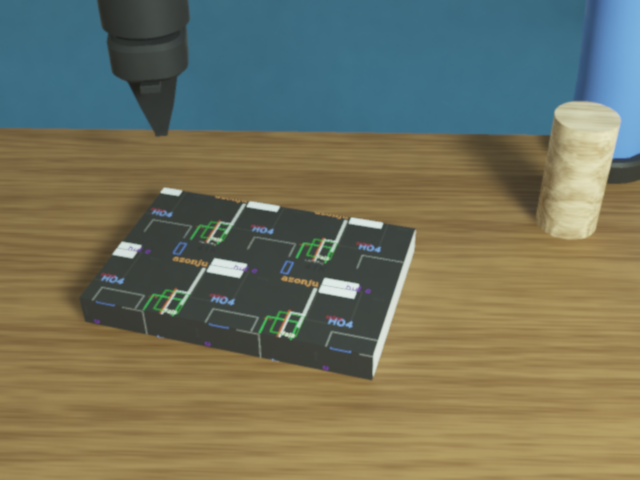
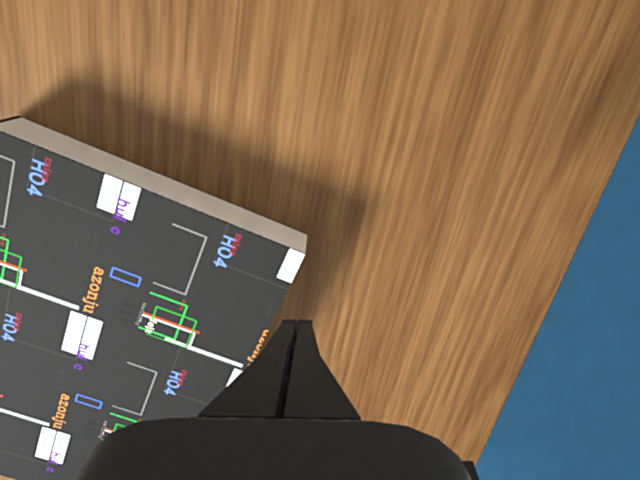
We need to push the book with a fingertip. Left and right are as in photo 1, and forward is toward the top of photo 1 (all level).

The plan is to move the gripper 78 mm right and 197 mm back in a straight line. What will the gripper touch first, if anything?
Nothing
